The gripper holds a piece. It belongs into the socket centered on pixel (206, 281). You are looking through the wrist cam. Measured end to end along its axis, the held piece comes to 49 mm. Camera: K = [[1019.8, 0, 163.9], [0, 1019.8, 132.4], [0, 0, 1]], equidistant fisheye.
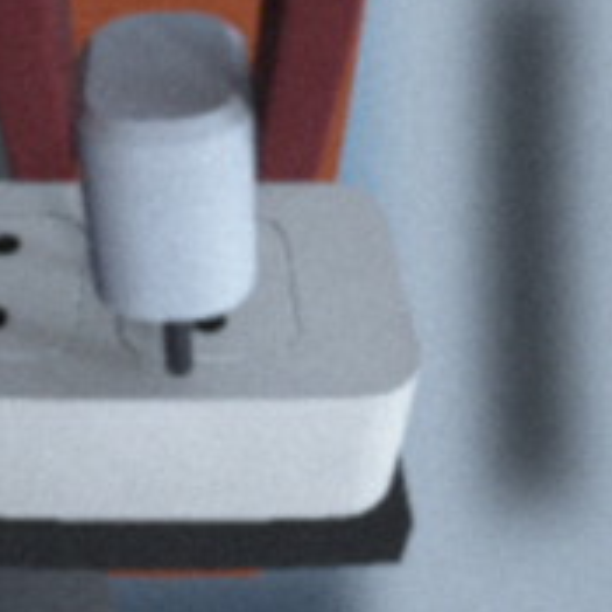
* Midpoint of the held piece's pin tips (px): (178, 325)
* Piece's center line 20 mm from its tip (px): (172, 230)
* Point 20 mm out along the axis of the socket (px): (209, 188)
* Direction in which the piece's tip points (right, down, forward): [0.06, 0.83, 0.56]
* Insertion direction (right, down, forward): [0.00, 0.83, 0.56]
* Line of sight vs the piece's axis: 45.2°
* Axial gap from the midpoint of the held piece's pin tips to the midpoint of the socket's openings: 2 mm
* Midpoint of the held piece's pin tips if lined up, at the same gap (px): (206, 272)
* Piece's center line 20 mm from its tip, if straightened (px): (180, 230)
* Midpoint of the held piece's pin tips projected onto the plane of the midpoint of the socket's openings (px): (178, 334)
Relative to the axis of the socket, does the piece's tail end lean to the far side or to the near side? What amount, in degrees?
0.0°
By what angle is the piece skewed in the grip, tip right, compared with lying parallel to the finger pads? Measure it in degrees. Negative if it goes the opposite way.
3.3
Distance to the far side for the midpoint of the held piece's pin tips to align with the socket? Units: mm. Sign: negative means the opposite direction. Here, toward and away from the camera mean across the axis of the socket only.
13
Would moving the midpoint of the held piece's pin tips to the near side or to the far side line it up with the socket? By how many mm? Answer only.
13 mm to the far side
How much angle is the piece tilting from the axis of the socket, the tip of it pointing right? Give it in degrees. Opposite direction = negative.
3.3
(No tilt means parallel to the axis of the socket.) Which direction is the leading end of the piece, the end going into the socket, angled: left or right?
right
